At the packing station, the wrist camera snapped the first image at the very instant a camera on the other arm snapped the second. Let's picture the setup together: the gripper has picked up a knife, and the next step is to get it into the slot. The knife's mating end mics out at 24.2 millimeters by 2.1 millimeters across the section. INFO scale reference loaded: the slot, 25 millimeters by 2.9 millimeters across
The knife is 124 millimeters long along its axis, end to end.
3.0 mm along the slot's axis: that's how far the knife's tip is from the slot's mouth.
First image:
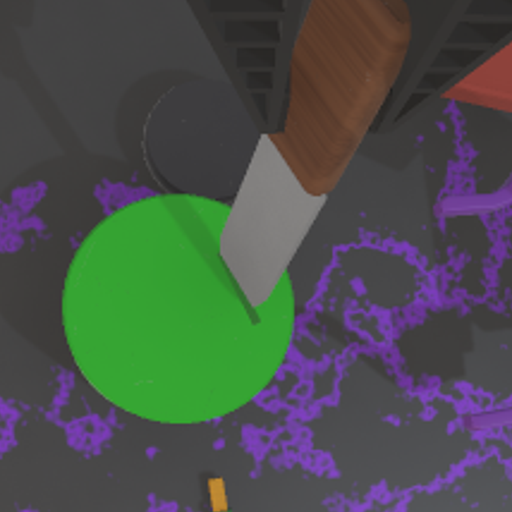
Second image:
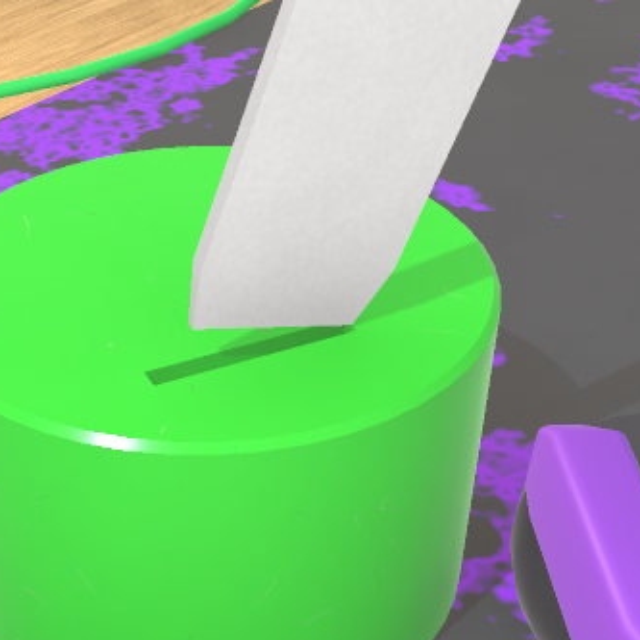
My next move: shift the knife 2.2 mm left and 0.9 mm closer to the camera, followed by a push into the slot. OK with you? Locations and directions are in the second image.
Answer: Not yet. Tilt the knife's back end 17° left and 2° farther from the camera, pivoting on its tip. Then make that move, and guide it straight in.
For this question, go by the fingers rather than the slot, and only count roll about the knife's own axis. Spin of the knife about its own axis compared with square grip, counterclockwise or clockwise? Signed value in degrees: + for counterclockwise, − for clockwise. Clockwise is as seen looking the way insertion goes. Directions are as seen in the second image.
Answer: 30
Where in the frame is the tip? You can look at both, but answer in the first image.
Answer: [237, 279]
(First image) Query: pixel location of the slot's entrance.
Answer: [238, 287]
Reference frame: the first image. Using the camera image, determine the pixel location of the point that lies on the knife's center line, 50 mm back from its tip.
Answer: [278, 195]
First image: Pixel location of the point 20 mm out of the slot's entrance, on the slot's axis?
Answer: [251, 278]
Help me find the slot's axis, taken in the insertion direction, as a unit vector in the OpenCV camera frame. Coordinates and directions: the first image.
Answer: [-0.17, 0.36, 0.92]
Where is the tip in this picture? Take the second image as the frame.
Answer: [272, 324]
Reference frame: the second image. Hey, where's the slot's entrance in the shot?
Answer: [252, 351]
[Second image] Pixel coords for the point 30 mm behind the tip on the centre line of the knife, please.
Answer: [373, 78]
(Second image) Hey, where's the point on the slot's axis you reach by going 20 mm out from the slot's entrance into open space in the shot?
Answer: [255, 187]
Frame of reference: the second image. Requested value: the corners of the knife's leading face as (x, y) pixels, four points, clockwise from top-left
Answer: [188, 323], [347, 319], [351, 325], [192, 329]
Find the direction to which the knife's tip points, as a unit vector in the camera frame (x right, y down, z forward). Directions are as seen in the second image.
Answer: [-0.26, 0.72, 0.64]
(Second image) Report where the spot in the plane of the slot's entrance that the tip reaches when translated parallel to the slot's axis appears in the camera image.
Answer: [271, 346]
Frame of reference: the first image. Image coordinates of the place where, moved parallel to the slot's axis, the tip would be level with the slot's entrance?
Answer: [235, 280]
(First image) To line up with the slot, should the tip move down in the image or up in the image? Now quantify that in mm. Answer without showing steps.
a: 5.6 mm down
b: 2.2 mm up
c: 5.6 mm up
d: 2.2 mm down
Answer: d
